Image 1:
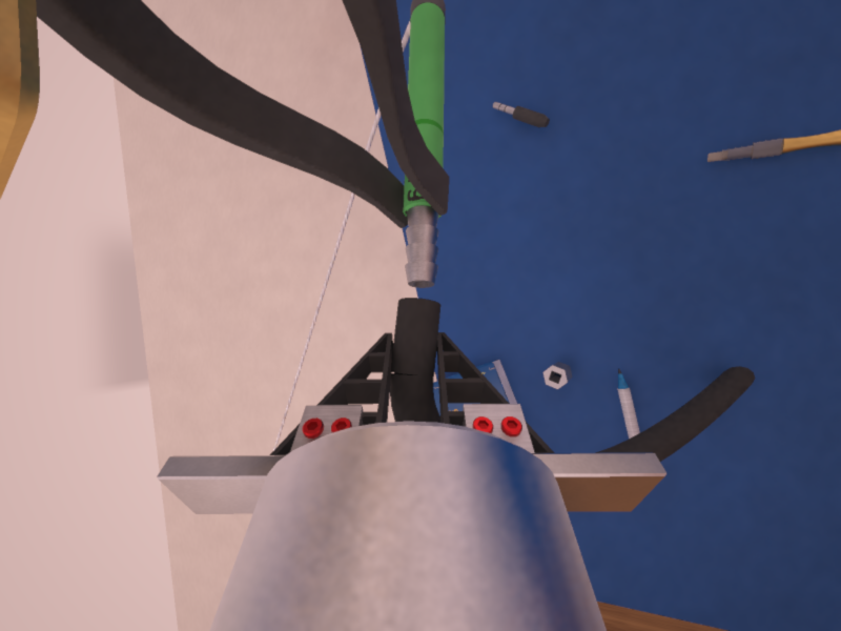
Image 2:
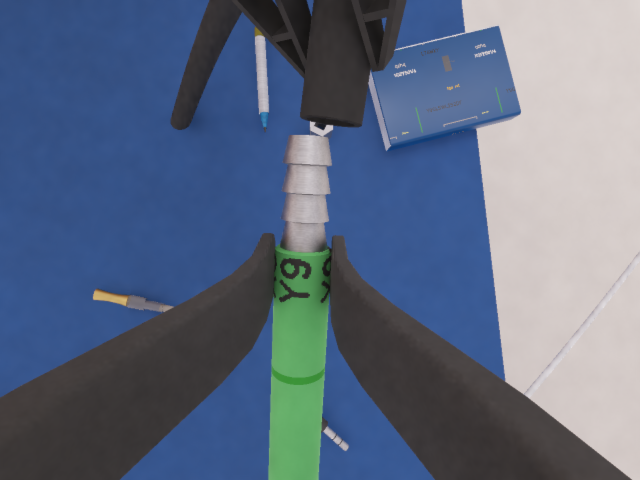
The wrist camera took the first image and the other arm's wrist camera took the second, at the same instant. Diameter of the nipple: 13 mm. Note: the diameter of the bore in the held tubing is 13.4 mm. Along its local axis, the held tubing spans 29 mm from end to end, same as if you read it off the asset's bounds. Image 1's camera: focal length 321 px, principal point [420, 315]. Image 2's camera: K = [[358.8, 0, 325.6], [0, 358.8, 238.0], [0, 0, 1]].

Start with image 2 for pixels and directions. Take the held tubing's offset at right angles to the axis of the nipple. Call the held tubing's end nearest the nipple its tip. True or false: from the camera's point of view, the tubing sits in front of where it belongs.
False
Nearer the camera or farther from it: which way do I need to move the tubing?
Nearer the camera.
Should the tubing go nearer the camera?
Yes
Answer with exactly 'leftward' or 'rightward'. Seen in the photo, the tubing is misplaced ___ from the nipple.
rightward
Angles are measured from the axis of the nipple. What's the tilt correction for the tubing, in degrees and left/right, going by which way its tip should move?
5° right
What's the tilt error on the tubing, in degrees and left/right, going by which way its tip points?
5° left
